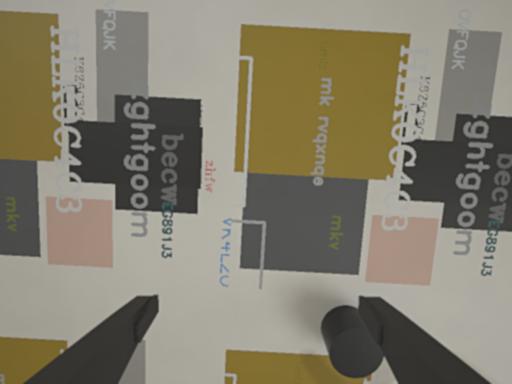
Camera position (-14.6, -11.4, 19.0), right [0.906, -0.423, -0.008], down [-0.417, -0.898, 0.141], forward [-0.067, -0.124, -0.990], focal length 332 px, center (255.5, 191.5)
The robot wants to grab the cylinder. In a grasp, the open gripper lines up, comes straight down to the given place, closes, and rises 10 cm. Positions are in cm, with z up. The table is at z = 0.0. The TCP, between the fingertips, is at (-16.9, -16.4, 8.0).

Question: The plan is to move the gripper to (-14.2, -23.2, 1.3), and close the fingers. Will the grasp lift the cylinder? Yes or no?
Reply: Yes

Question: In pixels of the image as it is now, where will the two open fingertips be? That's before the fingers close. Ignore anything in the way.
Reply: (291, 331) and (414, 332)
